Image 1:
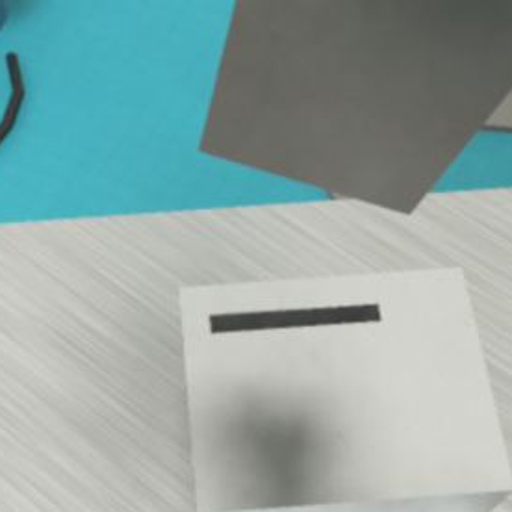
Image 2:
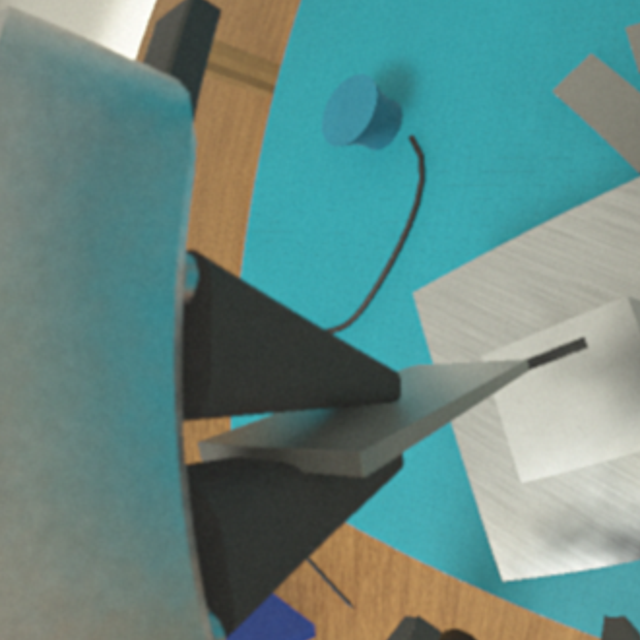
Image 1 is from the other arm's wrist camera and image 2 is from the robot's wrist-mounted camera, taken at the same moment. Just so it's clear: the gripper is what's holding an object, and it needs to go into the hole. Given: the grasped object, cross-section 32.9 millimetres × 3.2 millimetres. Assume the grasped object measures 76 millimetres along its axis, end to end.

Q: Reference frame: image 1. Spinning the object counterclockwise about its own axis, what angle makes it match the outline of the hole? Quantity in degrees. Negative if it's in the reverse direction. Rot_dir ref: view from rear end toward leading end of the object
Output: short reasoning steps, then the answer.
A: Across its leading end, its midline runs from [200, 142] to [410, 206]
Matched to the hole, that would run from [197, 172] to [411, 177]
So it's rolled about 17° clockwise
Final answer: 17
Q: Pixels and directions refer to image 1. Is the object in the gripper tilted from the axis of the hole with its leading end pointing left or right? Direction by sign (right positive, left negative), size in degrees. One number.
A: -11
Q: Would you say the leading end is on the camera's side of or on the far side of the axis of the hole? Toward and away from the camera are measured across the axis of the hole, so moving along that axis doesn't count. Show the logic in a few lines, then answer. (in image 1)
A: Image 1: leading end at [306, 175], hole at [295, 317]
Image 2: leading end at [469, 368], hole at [541, 359]
Let g be the gap along the axis, d the offset away from image 1's camera, and s the offset to the right in image 1
s ≈ -2.4 mm
In image 1 it looks 20.8 mm out along the axis: 0.53 g + 0.85 d + 0.01 s = 20.8
In image 2 it looks 0.9 mm across the axis (down is positive): -1.0 d + 0.01 s = 0.9
Solving: g = 40.8 mm, d = -0.9 mm
Final answer: Camera's side
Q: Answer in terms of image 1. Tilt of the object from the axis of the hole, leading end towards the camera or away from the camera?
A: Away
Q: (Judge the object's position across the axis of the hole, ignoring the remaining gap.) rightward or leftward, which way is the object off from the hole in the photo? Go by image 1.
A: leftward
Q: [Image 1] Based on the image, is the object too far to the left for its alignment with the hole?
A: Yes
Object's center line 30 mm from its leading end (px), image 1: [381, 26]
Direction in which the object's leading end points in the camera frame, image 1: [-0.14, 0.22, 0.97]
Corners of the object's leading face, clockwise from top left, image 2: [414, 365], [527, 358], [528, 371], [416, 376]
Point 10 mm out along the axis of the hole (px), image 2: [528, 360]
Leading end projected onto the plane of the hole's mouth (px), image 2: [535, 362]
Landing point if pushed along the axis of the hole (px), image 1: [282, 319]
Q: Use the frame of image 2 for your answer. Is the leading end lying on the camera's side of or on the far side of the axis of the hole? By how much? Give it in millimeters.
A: Far side, 2.4 mm
